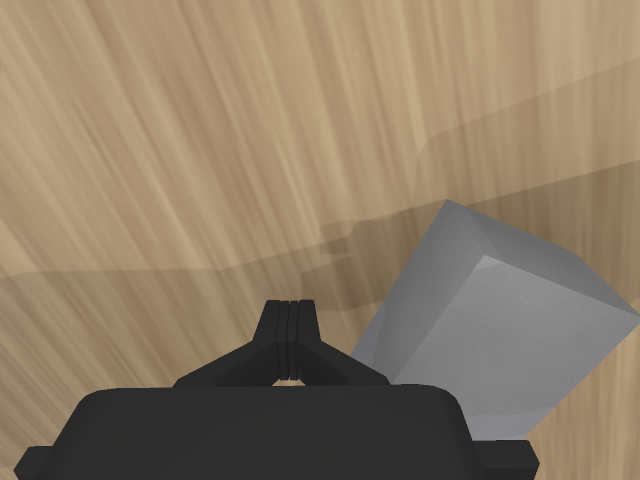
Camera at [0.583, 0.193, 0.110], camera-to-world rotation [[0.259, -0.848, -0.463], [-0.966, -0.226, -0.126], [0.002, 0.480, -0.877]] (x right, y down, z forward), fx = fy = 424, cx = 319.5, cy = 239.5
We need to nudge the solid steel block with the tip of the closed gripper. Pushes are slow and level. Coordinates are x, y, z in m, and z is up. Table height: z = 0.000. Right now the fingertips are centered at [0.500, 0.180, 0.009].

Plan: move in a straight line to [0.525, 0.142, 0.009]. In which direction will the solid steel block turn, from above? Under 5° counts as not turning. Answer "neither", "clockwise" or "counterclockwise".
clockwise

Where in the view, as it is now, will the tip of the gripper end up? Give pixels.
[437, 281]

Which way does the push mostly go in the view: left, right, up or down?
right
